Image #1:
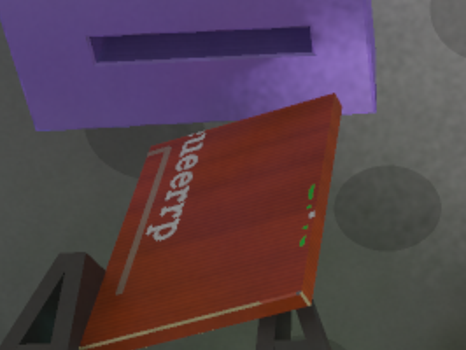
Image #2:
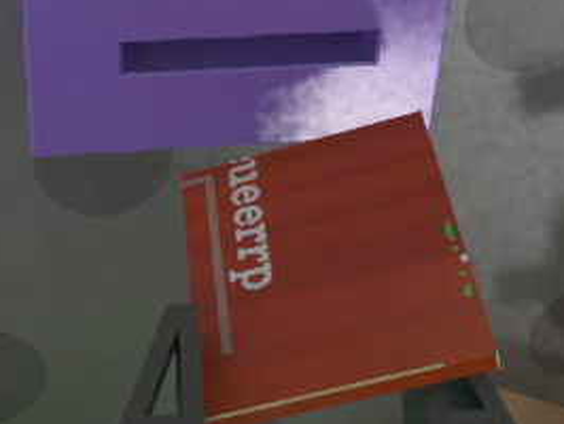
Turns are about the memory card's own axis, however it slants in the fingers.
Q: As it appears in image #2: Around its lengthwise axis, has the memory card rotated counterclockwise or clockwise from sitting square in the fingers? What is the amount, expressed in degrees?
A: 19° counterclockwise
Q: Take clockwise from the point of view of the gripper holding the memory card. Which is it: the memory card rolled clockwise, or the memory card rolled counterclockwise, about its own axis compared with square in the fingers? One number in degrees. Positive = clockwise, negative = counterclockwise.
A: -19
